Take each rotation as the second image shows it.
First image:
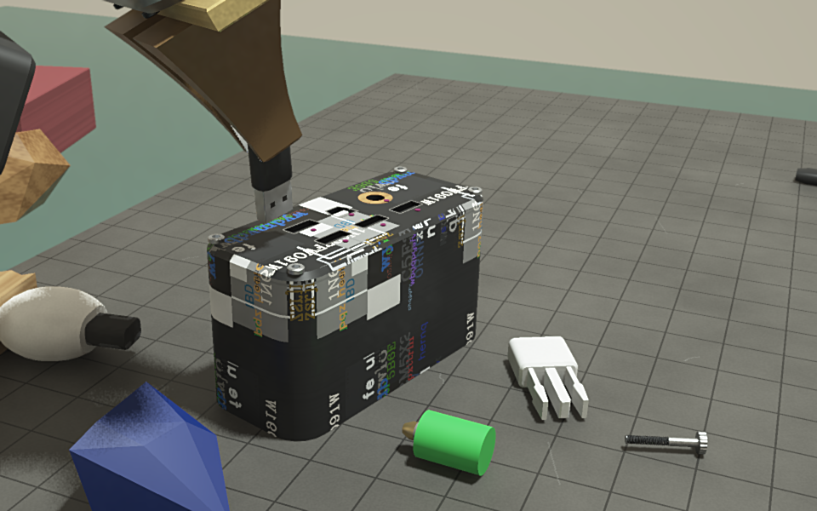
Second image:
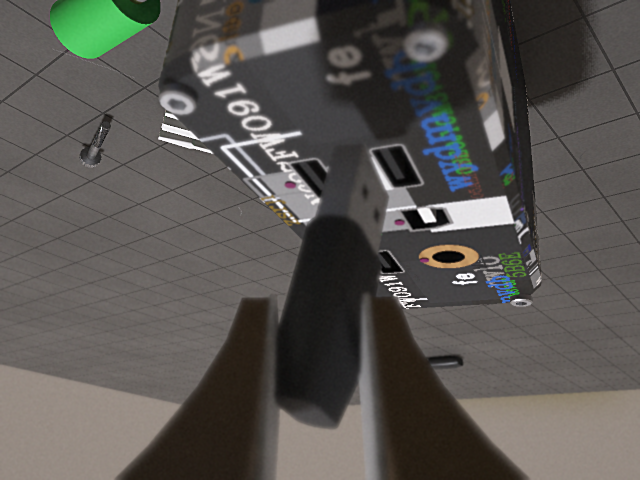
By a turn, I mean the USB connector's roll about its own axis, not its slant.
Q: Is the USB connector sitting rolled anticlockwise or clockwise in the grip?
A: anticlockwise
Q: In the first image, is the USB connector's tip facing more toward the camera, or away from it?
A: away
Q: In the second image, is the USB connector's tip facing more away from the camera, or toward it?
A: away
